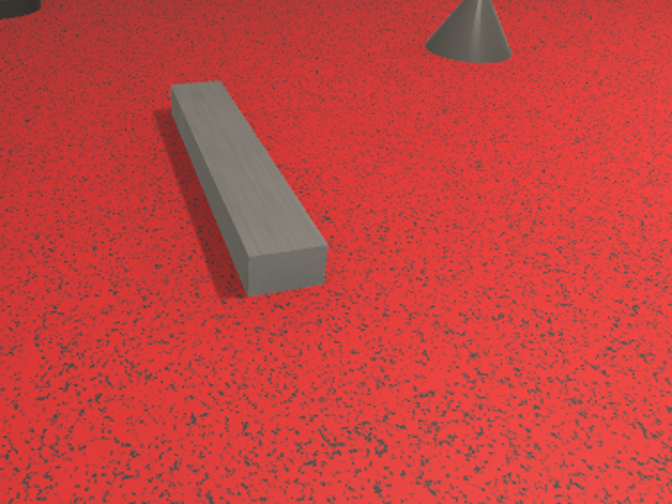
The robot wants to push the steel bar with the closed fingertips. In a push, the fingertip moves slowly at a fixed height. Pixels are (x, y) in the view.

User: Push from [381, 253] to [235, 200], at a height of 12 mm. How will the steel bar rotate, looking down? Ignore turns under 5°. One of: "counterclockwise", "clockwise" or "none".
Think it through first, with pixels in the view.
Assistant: In the view, it goes mostly left.
The center of mass is at [230, 163].
The push's line passes below the center of mass.
Pushing left, below the center of mass, turns it clockwise.
Answer: clockwise
